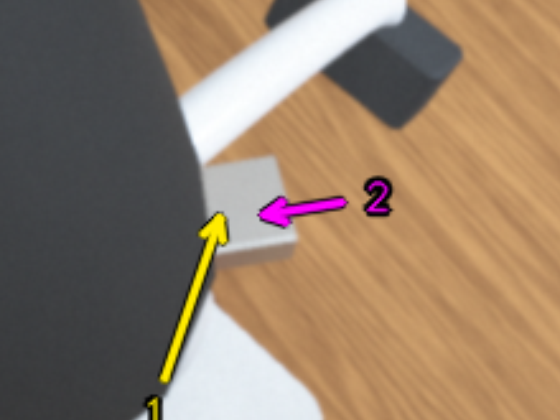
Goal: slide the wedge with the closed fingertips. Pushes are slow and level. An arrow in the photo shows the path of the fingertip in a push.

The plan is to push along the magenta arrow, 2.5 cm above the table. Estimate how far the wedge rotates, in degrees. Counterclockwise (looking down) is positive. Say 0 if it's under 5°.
0
